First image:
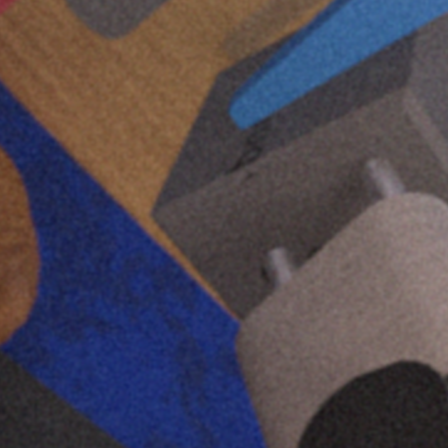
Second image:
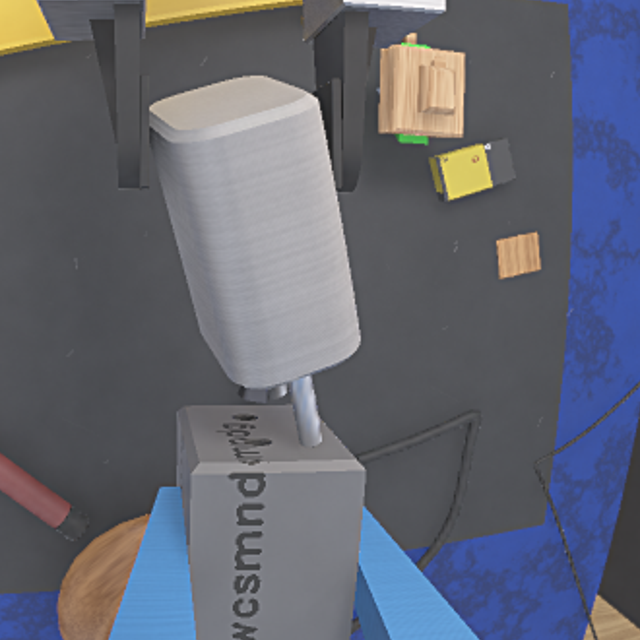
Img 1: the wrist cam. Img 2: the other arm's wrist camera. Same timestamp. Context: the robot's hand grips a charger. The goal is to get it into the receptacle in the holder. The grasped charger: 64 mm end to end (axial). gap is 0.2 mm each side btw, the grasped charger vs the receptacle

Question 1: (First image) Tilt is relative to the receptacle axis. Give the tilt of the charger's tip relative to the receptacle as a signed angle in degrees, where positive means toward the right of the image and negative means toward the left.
-24°
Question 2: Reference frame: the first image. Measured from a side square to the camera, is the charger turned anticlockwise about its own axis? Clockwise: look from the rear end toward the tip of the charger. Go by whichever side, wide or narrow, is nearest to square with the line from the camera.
Yes
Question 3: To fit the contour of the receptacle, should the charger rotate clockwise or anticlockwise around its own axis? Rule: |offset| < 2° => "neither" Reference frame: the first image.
Clockwise
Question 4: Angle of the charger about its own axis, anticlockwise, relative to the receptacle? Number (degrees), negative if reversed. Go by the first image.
8
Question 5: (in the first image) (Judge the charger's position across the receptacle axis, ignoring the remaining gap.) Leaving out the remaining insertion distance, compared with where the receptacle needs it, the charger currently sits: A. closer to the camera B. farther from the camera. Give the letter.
A
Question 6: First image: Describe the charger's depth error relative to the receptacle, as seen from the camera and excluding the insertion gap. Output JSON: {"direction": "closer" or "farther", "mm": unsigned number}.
{"direction": "closer", "mm": 9.1}
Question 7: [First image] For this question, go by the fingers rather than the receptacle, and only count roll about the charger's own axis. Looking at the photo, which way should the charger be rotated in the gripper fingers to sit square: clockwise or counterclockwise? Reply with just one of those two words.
clockwise
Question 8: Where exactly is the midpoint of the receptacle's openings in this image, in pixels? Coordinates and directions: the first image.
(328, 249)
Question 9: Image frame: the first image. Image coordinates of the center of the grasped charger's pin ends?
(326, 214)
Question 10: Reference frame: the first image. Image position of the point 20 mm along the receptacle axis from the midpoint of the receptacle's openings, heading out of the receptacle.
(308, 341)
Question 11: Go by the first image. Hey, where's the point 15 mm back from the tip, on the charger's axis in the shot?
(358, 283)
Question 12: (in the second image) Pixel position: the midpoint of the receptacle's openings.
(250, 428)
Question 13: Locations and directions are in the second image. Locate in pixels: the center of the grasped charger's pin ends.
(293, 416)
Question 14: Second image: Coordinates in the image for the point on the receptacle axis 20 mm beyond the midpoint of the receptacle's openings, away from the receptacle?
(253, 331)
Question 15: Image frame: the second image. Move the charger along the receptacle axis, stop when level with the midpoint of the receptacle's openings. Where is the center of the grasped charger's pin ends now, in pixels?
(292, 435)
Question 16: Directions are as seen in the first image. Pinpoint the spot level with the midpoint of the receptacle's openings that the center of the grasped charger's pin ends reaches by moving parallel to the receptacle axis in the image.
(329, 198)
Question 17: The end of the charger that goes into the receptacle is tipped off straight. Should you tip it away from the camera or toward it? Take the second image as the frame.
toward
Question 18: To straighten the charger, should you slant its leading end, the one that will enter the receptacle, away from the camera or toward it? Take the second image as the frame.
toward
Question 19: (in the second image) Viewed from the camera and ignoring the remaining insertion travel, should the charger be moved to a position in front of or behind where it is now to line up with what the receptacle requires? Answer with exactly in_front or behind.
behind
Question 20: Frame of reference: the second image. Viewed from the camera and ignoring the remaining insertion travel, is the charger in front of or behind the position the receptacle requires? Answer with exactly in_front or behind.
in_front
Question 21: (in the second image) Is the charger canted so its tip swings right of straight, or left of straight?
Right
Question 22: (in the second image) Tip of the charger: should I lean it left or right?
Left.
